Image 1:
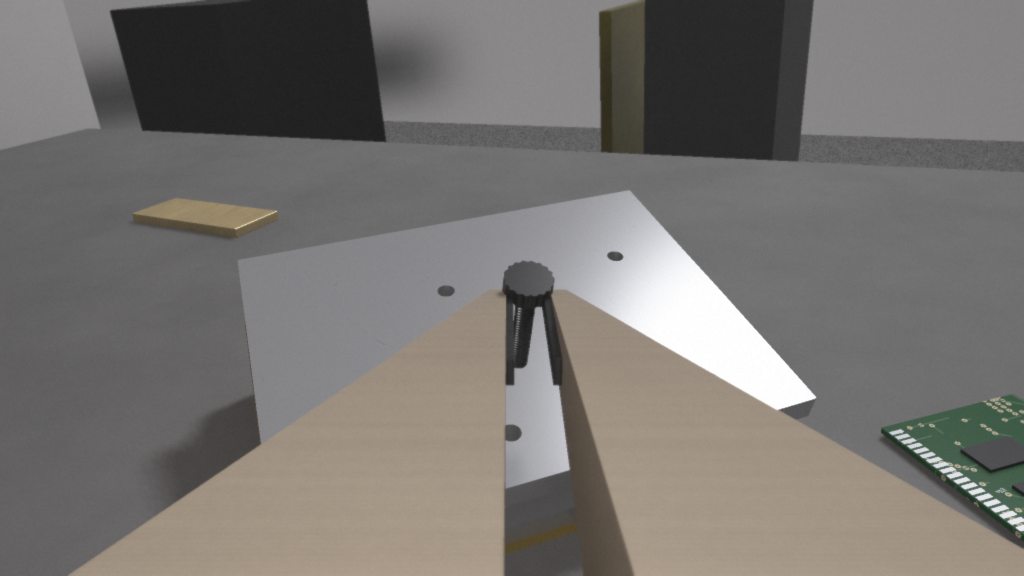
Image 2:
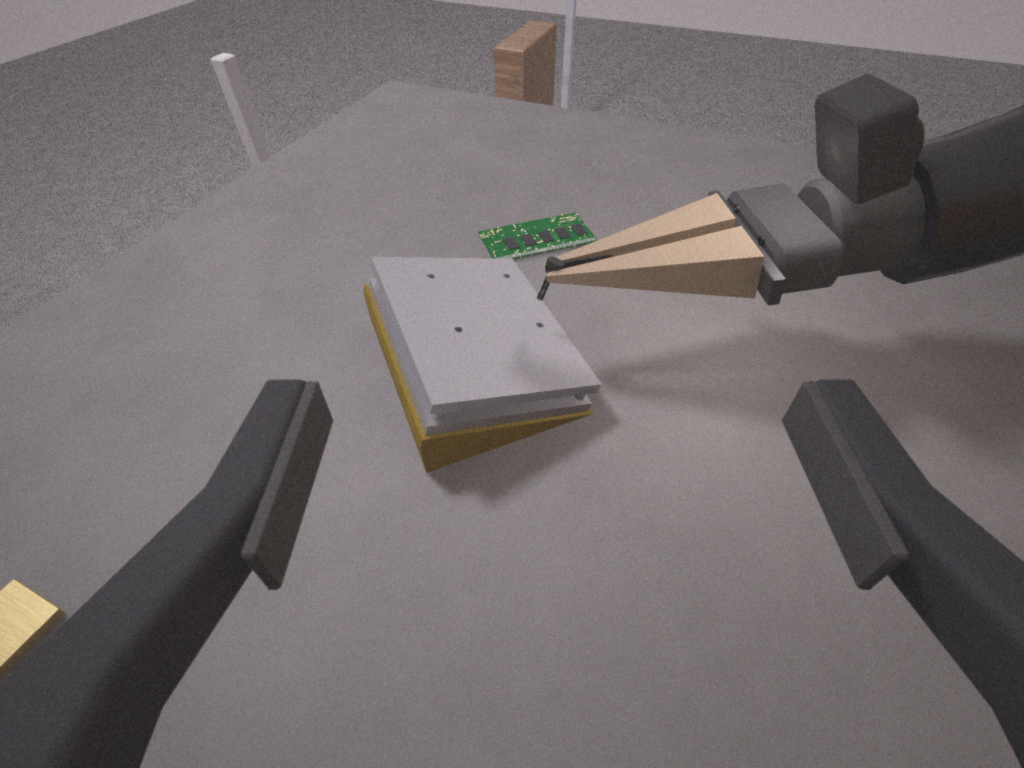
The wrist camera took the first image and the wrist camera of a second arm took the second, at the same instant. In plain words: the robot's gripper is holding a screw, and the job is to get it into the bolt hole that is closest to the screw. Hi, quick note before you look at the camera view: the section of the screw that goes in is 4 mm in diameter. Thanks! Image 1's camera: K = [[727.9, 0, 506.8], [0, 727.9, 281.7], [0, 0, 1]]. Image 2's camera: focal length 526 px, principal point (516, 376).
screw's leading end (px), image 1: (518, 361)
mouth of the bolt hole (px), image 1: (511, 432)
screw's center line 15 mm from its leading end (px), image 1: (524, 312)
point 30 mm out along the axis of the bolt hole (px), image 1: (516, 332)
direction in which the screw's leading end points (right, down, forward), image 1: [-0.07, 0.72, 0.69]
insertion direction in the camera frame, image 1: [-0.03, 0.77, 0.63]
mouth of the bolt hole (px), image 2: (540, 325)
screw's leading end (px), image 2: (539, 298)
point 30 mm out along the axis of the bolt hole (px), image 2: (555, 281)
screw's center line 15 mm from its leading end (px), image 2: (549, 276)
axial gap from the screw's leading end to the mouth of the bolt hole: 16.7 mm
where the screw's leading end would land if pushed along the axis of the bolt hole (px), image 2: (531, 322)
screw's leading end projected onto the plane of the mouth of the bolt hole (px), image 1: (515, 414)
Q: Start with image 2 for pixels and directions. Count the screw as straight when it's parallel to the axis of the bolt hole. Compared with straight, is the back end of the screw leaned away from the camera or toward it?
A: Away from the camera
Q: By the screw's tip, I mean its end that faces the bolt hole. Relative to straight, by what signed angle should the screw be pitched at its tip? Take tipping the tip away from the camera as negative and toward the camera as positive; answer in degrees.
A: -4°
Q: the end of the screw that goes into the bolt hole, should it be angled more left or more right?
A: right
